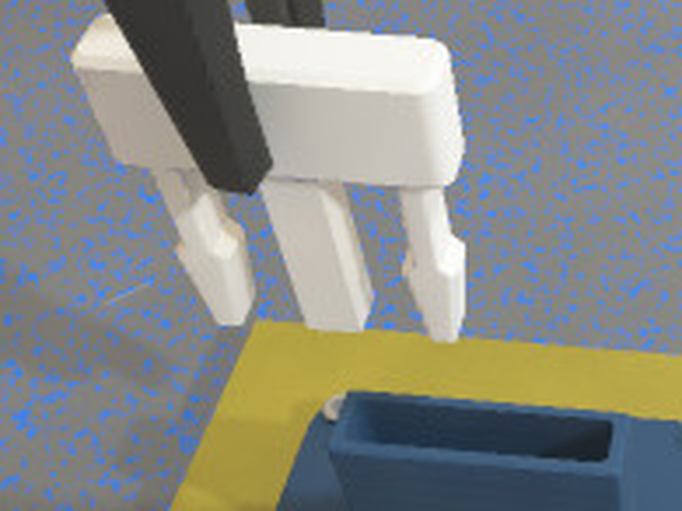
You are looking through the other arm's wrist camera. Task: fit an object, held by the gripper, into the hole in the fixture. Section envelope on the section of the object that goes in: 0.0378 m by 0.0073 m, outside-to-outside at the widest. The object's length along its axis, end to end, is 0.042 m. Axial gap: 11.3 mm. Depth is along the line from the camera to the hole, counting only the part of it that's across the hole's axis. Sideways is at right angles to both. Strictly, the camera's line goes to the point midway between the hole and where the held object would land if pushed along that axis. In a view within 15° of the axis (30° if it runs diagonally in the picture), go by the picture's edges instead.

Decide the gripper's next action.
Shift the object 14.1 mm right and 17.4 mm toward the camera. Then slide it straight in.

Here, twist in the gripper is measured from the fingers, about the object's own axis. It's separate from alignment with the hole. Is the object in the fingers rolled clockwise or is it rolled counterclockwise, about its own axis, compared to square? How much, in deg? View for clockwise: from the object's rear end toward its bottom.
Counterclockwise, 7°

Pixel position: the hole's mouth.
[479, 430]

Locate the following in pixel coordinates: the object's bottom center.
[342, 315]

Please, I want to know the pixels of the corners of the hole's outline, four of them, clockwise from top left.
[356, 398], [615, 420], [607, 463], [340, 440]

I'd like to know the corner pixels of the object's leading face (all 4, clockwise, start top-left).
[230, 288], [465, 306], [455, 342], [215, 324]

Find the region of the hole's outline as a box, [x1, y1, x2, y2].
[340, 398, 615, 463]

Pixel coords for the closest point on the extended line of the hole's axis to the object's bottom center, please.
[467, 376]

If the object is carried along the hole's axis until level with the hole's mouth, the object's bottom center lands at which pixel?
[360, 370]

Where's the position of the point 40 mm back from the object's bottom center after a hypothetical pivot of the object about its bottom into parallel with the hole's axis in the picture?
[257, 63]
